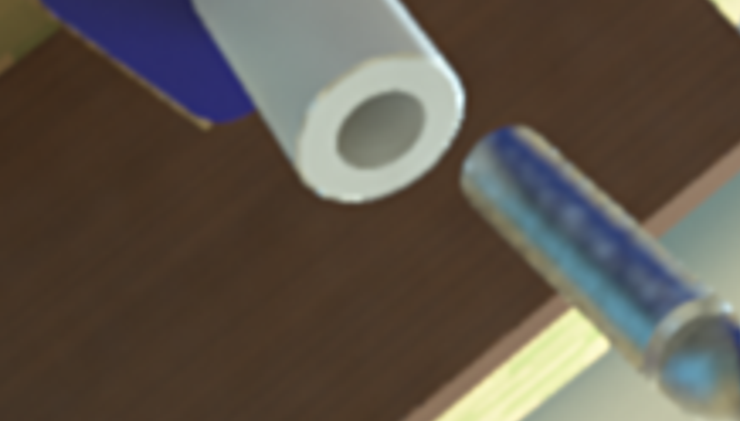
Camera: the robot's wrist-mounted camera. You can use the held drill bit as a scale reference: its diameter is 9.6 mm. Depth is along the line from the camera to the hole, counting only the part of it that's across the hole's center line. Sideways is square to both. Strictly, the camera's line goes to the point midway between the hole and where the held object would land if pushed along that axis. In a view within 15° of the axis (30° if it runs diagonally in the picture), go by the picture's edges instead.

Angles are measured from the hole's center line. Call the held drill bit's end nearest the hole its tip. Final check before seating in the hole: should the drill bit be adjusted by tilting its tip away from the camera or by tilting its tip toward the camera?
It should be adjusted by tilting its tip 10° toward the camera.
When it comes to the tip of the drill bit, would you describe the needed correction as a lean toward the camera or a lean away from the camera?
Toward
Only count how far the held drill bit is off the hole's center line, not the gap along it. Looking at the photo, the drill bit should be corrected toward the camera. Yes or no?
Yes
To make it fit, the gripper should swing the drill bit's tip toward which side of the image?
Right
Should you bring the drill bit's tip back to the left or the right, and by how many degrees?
The right, 6°
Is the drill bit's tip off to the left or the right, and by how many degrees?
The left, 6°
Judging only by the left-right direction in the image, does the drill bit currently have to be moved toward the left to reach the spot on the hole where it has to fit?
Yes
